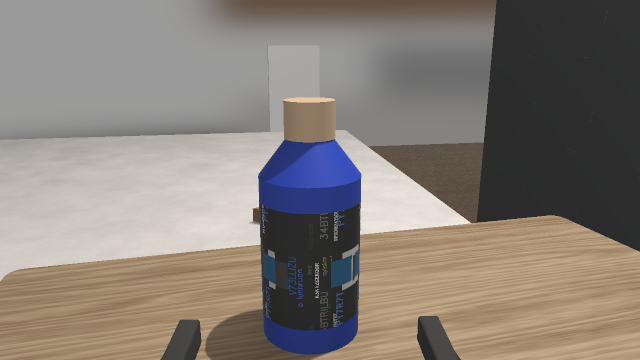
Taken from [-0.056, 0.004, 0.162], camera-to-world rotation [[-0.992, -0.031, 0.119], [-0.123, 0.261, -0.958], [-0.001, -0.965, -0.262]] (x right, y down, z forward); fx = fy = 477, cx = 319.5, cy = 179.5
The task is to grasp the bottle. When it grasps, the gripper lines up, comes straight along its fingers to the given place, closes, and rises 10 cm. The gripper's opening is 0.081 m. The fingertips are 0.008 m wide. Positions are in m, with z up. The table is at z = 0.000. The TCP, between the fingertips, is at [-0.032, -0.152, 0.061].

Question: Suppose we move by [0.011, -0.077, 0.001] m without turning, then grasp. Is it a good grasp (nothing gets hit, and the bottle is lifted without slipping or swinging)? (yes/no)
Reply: no

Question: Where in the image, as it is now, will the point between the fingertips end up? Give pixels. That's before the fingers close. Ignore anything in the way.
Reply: [310, 245]

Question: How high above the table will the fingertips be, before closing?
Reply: 0.062 m
